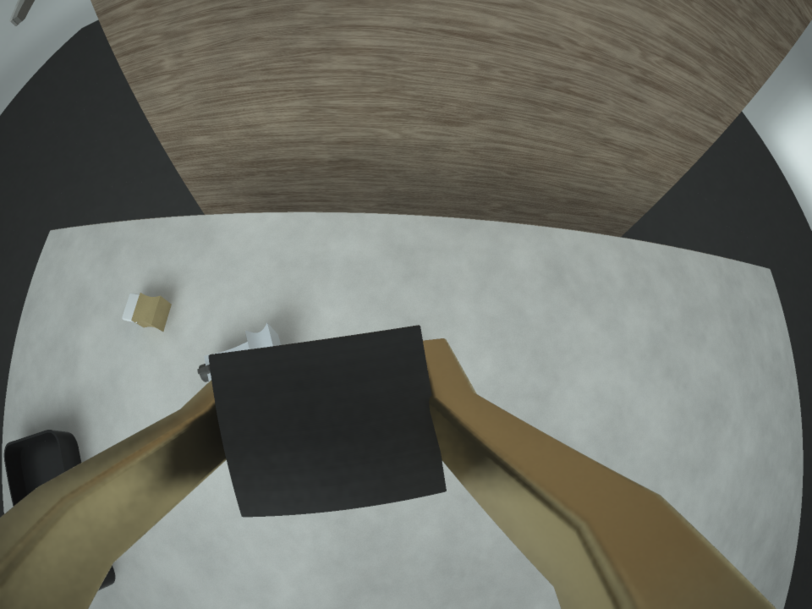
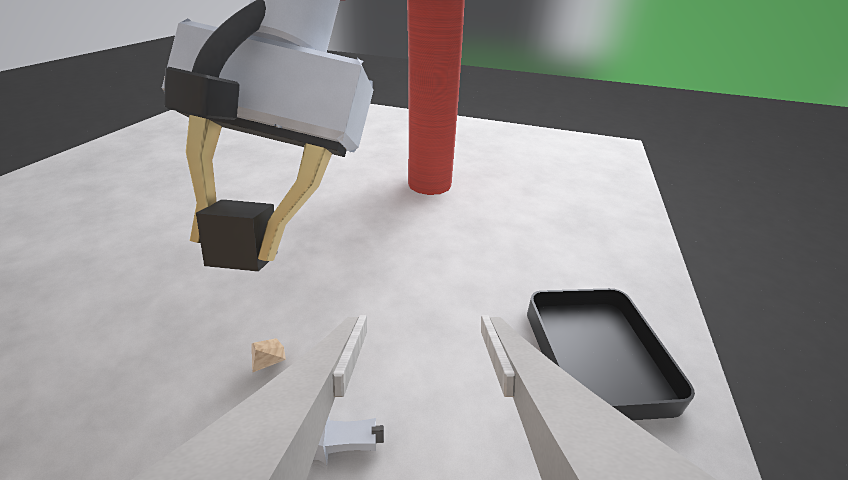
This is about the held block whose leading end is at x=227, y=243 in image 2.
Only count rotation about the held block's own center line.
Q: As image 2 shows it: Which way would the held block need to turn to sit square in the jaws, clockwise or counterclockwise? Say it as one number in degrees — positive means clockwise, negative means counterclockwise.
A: 8.5

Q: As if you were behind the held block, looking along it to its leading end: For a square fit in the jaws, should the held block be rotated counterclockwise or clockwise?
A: counterclockwise

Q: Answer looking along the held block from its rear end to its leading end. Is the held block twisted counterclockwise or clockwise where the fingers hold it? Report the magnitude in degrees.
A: clockwise, 8.5°

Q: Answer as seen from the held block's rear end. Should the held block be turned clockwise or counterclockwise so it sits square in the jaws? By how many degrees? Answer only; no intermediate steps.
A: counterclockwise, 8.5°
